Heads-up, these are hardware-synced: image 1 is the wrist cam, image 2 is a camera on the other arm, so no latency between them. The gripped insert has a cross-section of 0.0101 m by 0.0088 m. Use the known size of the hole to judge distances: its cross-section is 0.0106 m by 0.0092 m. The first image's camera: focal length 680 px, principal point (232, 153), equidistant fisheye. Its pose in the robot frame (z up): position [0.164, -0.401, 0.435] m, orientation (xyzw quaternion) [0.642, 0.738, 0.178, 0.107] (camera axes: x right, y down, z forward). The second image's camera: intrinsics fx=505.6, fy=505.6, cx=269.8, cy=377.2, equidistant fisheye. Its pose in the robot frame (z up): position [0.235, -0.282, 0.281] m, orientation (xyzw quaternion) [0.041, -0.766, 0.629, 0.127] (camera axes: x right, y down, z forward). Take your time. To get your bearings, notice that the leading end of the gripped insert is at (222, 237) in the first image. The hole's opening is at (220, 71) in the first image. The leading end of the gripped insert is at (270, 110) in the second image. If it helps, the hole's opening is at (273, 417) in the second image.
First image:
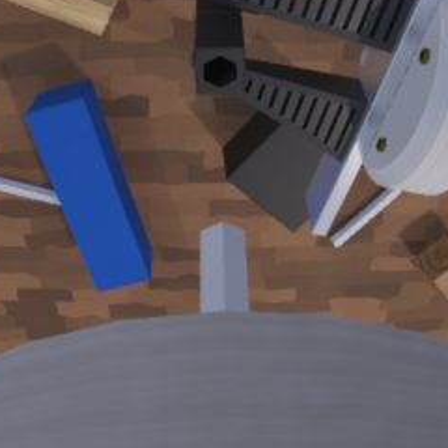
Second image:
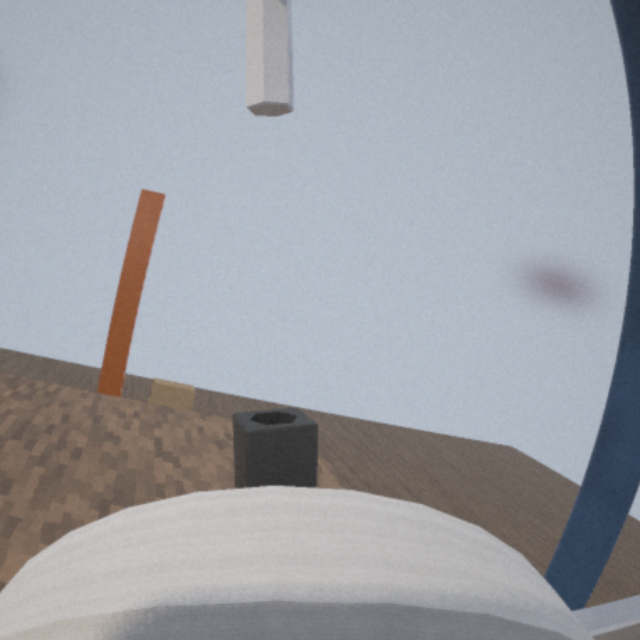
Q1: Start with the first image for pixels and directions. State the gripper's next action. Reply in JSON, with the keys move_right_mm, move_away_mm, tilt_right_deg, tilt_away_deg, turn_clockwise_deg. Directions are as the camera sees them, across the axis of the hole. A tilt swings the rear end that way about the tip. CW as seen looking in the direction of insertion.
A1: {"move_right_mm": 0.3, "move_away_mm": 0.2, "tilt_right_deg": 0, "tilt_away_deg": 0, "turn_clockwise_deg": 0}
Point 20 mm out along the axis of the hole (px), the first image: (221, 113)
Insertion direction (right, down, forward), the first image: [-0.03, -0.62, 0.78]
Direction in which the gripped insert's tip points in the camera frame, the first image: [-0.03, -0.62, 0.78]
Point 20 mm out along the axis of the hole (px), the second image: (272, 322)
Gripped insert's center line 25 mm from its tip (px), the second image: (268, 8)
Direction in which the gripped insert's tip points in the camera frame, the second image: [0.01, 0.98, 0.21]
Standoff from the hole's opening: 64 mm
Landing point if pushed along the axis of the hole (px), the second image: (274, 417)
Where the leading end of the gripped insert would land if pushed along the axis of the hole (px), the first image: (219, 71)
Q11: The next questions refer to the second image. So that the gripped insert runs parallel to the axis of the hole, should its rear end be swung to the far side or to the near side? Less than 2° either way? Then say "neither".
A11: neither
